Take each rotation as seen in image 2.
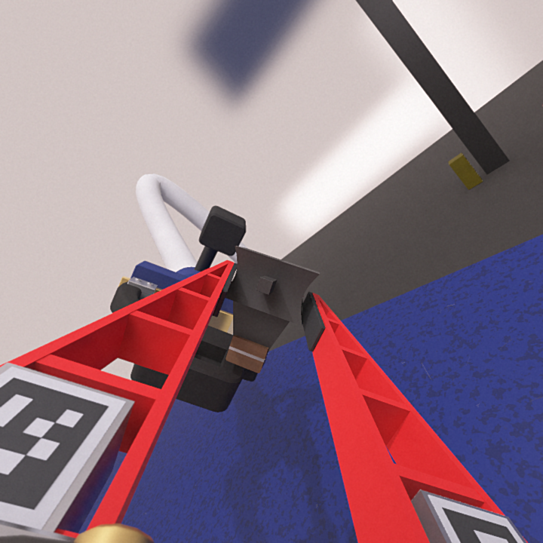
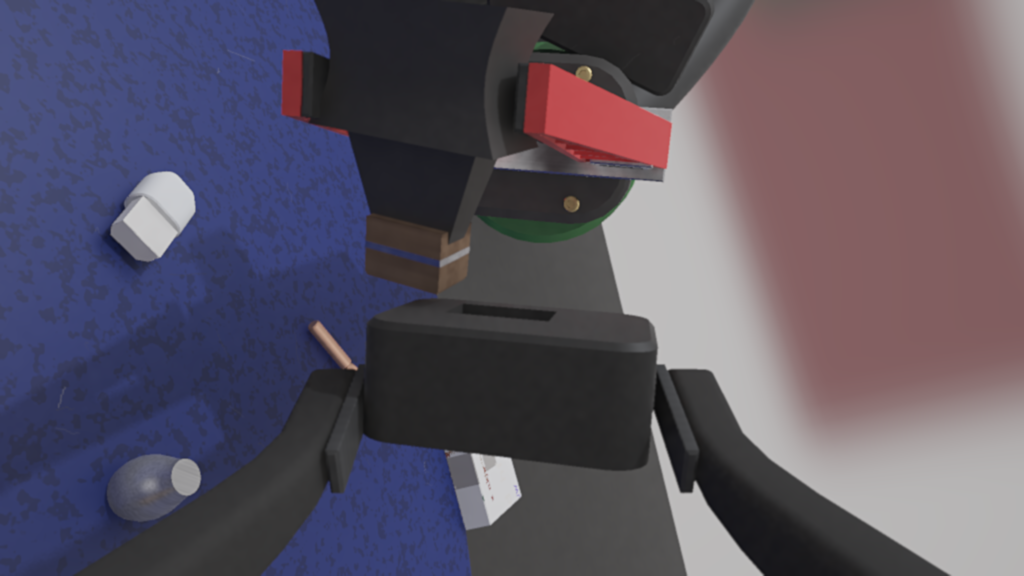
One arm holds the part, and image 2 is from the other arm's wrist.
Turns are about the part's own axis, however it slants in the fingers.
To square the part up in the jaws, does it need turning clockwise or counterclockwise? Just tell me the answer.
counterclockwise
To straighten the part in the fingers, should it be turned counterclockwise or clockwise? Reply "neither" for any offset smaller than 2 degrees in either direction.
counterclockwise
